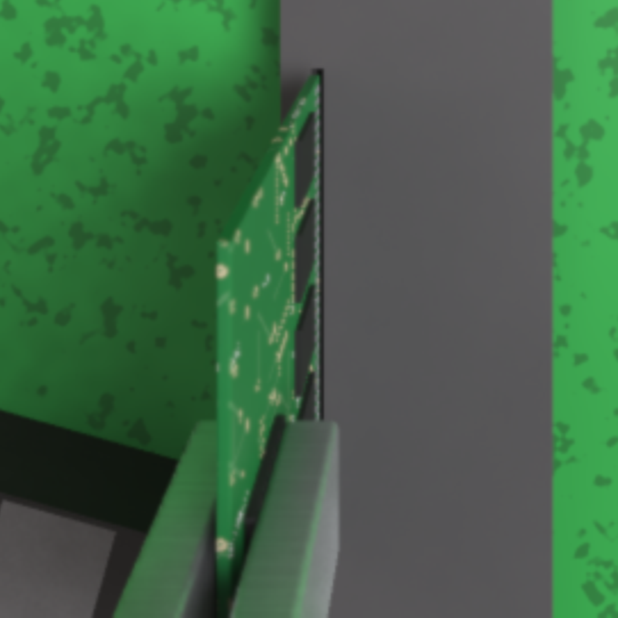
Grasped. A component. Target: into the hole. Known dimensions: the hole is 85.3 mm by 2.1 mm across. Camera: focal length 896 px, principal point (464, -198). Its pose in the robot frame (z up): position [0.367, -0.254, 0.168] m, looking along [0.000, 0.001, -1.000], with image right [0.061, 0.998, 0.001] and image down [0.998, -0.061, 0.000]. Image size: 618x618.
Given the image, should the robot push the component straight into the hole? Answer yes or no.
Yes. It's lined up and straight, so guide it straight in.

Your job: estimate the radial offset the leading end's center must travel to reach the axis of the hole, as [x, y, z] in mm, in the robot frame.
[0.0, 0.0, 0.0]

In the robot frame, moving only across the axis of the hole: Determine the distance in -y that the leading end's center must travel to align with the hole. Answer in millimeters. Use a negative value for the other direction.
0.0

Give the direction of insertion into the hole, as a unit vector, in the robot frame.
[0.00, 0.00, -1.00]
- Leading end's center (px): (314, 318)
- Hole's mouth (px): (317, 309)
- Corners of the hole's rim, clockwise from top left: (311, 76), (323, 76), (323, 541), (311, 541)
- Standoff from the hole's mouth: 2.9 mm
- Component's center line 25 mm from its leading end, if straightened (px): (286, 417)
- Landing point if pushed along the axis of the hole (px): (317, 309)
